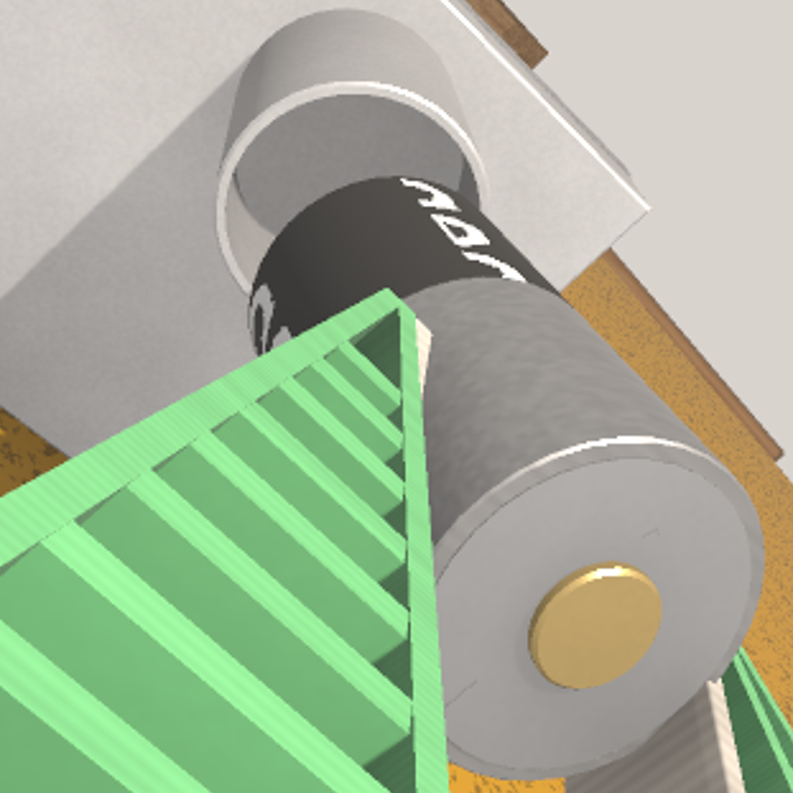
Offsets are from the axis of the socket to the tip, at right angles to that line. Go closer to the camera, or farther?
Closer.
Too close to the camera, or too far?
Too far.
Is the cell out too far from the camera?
Yes
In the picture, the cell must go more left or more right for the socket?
More left
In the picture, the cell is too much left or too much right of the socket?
Too much right
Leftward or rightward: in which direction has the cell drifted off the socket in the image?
Rightward
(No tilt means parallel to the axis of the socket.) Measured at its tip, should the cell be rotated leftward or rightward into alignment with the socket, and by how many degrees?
Rightward, 13°
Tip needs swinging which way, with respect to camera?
Away from the camera.
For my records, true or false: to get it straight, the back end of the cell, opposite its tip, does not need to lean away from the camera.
True
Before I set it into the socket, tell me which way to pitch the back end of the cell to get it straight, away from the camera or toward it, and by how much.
Toward the camera by 2°
